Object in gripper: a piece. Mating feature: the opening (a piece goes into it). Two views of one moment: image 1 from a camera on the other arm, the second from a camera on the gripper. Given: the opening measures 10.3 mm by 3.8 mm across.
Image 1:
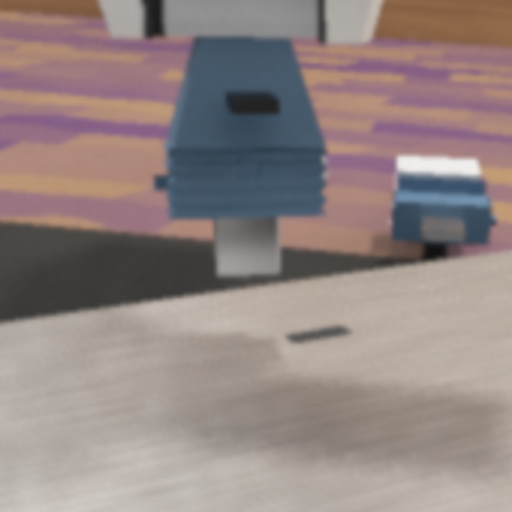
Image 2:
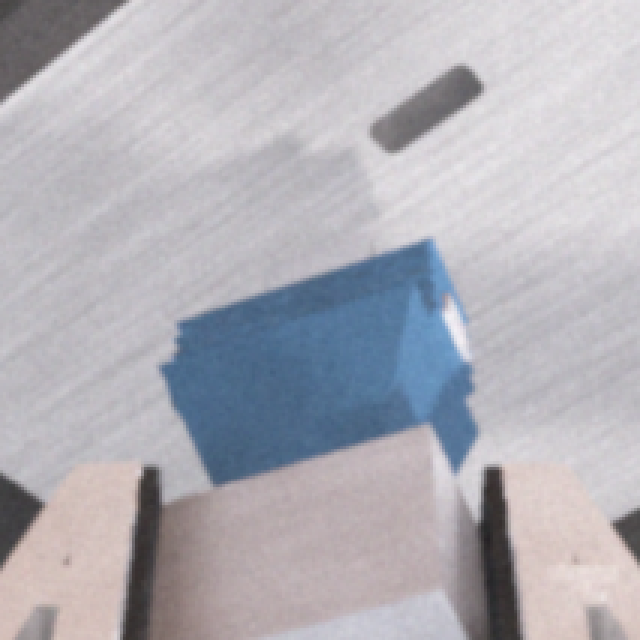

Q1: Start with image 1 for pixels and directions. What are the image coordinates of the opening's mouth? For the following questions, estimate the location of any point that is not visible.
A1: (318, 334)
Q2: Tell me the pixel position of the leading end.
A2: (247, 272)
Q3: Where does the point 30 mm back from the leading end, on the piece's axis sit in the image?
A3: (241, 44)
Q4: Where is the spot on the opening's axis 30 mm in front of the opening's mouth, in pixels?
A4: (324, 130)
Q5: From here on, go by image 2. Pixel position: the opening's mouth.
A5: (425, 109)
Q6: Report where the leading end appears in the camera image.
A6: (321, 260)
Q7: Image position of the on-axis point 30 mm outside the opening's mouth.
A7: (461, 346)
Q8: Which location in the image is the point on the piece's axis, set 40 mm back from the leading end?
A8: (321, 617)
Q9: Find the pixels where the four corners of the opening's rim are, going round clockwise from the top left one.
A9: (362, 129), (462, 59), (489, 90), (390, 158)
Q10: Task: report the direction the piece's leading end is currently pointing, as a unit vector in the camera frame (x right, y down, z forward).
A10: [0.00, -0.67, 0.74]
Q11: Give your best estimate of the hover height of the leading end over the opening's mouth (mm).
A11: 11.0 mm
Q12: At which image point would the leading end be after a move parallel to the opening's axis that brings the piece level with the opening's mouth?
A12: (316, 180)
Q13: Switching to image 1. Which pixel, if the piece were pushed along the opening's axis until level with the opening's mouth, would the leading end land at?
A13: (248, 345)
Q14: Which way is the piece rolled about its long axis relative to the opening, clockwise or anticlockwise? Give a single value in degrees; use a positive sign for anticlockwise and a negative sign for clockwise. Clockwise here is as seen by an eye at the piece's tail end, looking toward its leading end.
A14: -17
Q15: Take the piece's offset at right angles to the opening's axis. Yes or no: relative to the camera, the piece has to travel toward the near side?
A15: No
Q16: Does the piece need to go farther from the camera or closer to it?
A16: Farther from the camera, by 4.7 mm.
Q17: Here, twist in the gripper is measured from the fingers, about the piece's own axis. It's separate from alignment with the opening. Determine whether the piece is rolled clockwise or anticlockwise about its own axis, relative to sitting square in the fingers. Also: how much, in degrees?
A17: Anticlockwise, 22°
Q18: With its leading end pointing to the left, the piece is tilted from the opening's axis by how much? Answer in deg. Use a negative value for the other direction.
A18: -1
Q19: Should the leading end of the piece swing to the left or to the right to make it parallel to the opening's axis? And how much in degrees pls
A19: Left, 1°
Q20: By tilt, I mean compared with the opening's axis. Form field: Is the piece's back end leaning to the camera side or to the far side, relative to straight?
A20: The back end leans 4° to the far side.
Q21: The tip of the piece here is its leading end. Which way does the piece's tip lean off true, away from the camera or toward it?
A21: Toward
